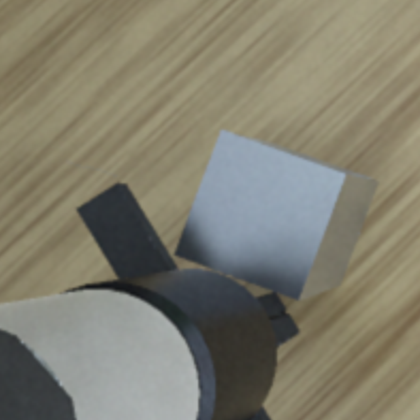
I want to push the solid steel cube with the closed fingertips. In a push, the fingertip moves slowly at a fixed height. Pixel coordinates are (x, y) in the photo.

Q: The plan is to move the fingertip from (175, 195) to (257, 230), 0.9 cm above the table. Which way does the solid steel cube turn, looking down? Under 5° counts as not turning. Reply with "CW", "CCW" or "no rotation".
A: CCW
